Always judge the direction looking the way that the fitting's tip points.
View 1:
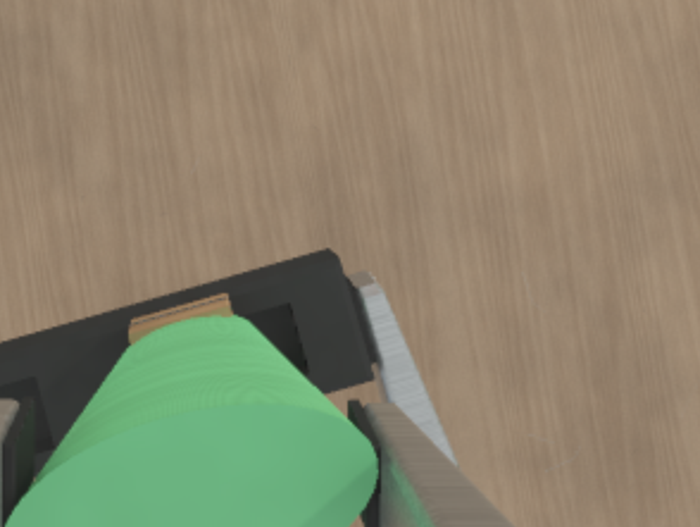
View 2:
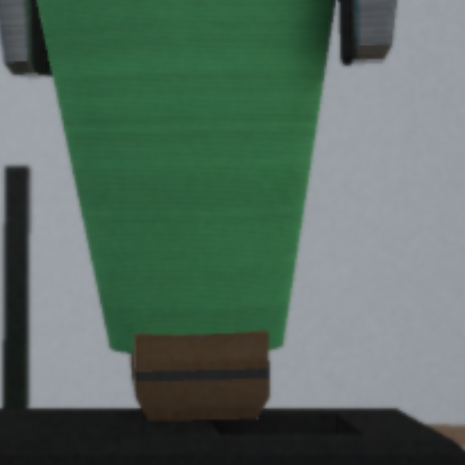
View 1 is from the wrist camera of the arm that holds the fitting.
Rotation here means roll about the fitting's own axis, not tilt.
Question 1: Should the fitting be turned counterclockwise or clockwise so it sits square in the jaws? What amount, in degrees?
16° clockwise
